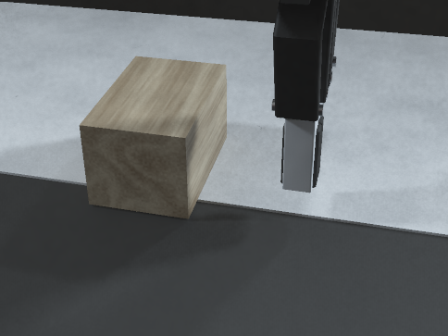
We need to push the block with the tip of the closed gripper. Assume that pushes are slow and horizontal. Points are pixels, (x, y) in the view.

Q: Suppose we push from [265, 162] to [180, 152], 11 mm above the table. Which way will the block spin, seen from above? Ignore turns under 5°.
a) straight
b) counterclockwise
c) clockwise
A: a
